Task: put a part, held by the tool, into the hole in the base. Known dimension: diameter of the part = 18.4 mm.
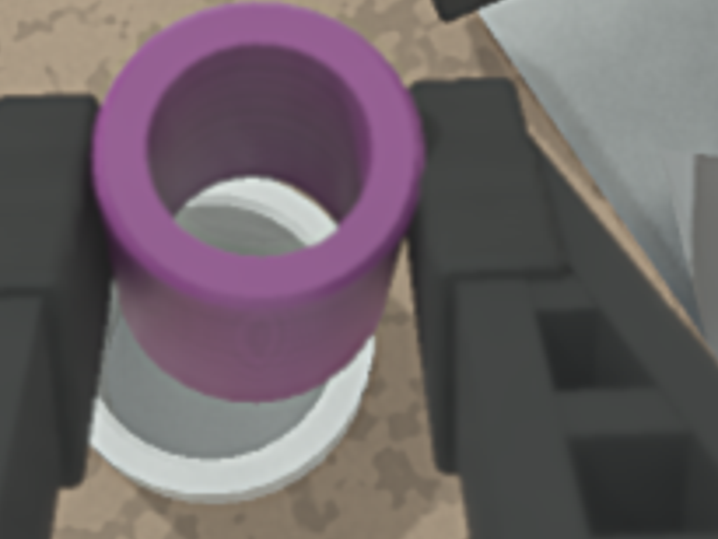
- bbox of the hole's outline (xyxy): [81, 202, 339, 458]
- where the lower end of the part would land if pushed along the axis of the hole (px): (260, 323)
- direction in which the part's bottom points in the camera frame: [-0.03, 0.35, 0.93]
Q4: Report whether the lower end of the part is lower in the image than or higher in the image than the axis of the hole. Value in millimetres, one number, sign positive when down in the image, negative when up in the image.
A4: -0.3
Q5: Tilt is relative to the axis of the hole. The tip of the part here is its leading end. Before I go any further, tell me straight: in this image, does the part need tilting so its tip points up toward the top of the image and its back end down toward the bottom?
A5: Yes
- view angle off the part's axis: 17 deg
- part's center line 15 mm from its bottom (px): (256, 195)
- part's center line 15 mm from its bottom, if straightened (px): (246, 217)
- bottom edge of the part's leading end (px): (252, 403)
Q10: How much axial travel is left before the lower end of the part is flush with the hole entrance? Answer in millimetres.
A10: Unclear when looking along the axis: probably 13 to 29 mm. A side view would settle it.
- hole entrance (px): (210, 328)
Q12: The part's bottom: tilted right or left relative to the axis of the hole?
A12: left
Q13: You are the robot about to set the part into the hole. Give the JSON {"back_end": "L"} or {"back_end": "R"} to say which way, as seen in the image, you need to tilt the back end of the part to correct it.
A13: {"back_end": "L"}
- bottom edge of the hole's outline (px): (209, 458)
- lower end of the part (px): (252, 268)
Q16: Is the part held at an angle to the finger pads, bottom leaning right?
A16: no
